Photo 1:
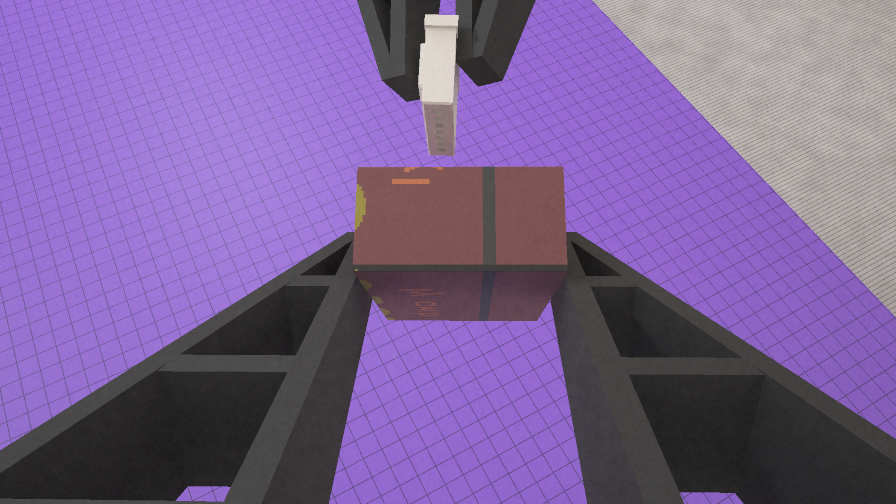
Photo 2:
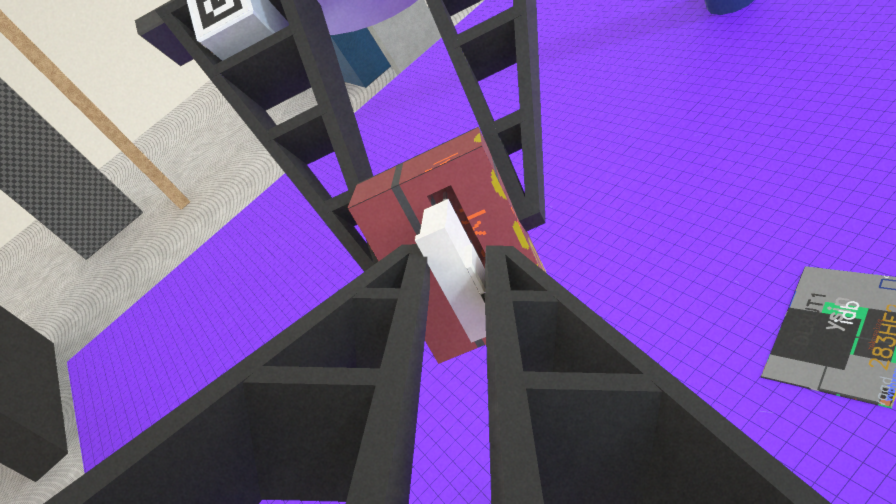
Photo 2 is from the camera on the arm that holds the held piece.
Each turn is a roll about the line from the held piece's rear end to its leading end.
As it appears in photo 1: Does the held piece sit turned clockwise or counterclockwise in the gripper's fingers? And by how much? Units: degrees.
clockwise, 26°
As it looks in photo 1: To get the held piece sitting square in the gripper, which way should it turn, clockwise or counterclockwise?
counterclockwise
